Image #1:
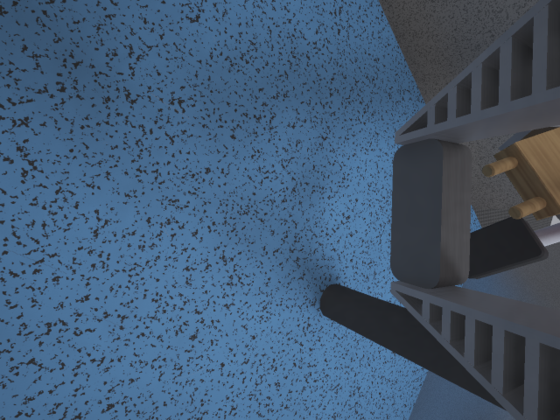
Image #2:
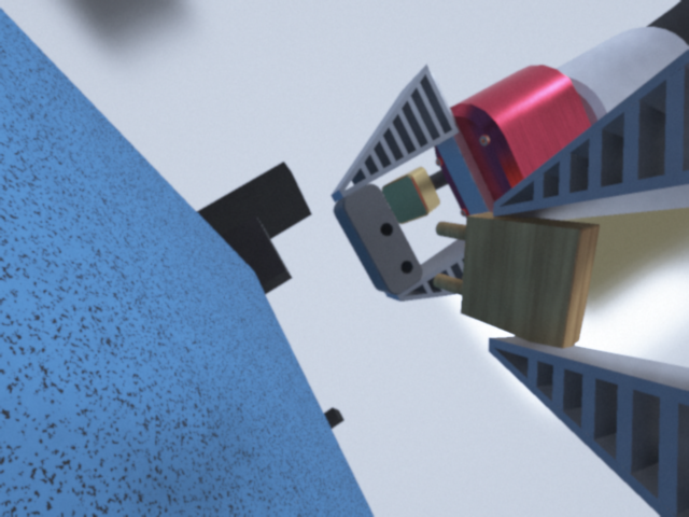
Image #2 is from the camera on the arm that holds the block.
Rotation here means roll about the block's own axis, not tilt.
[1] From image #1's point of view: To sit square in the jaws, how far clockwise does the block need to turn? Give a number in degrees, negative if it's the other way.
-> -14.2

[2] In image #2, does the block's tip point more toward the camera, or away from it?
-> away

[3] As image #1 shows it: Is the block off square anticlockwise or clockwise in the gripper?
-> clockwise

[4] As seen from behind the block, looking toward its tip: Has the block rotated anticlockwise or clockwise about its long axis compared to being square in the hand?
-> anticlockwise

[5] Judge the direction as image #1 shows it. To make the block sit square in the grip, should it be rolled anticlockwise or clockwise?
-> anticlockwise
